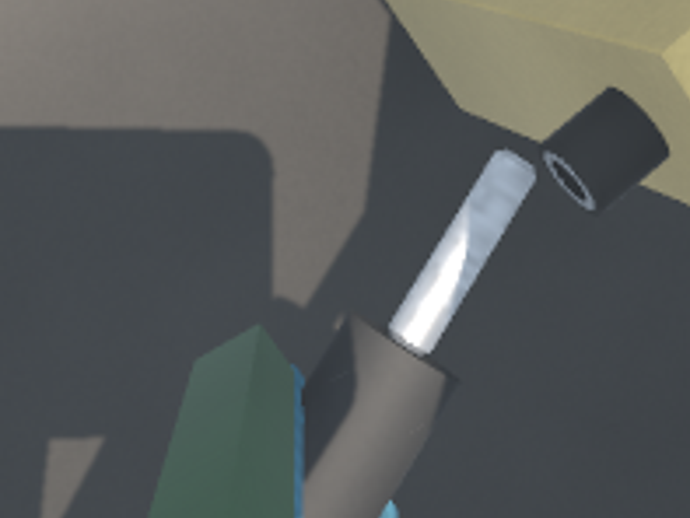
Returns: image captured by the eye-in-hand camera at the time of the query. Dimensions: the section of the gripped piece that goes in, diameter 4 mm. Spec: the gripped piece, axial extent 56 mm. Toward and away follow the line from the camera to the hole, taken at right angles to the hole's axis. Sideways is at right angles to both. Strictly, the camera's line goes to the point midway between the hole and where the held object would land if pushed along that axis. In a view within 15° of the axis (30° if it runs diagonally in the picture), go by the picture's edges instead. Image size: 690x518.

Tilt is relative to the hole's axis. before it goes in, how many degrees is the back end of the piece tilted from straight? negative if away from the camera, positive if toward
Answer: -9°

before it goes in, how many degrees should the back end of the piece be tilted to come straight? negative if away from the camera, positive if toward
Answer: +9°

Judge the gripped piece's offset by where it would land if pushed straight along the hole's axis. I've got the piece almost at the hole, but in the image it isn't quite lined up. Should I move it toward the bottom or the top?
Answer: bottom

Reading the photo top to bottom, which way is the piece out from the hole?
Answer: Toward the top

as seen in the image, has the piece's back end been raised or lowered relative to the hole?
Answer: it's been lowered.

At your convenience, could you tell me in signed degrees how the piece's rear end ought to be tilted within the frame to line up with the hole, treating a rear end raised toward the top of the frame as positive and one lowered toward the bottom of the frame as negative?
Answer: +18°
